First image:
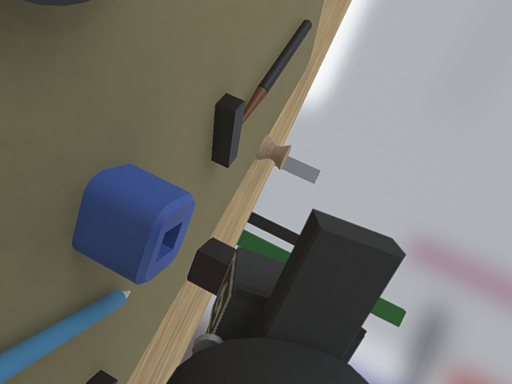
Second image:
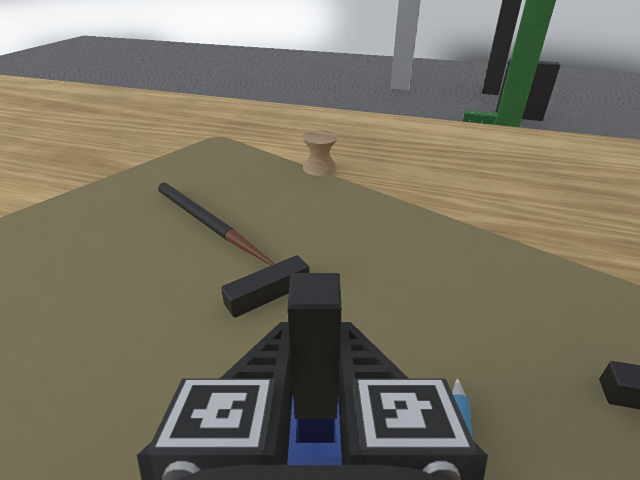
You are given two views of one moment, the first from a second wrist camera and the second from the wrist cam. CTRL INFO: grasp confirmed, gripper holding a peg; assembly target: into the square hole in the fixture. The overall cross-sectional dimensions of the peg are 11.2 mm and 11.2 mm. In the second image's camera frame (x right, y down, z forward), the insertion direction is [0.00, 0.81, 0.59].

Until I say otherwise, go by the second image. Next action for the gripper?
It's lined up and straight, so push it straight in.
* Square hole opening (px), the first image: (169, 241)
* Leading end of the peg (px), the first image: (198, 257)
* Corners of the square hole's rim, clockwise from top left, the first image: (165, 232), (182, 221), (173, 249), (154, 263)
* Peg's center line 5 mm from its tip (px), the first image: (212, 264)
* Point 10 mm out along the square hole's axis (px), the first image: (196, 255)
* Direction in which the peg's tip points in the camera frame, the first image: [-0.89, -0.43, 0.15]
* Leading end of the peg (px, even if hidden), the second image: (315, 401)
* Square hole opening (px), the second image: (316, 423)
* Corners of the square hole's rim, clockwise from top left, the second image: (297, 405), (335, 405), (336, 442), (295, 442)
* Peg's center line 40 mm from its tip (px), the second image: (314, 294)
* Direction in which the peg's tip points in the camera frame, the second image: [0.00, 0.81, 0.59]
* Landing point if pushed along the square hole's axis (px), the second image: (316, 423)
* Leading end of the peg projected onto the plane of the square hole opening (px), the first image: (169, 241)

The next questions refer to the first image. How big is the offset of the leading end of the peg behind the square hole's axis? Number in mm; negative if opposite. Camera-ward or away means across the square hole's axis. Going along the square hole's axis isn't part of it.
0.0
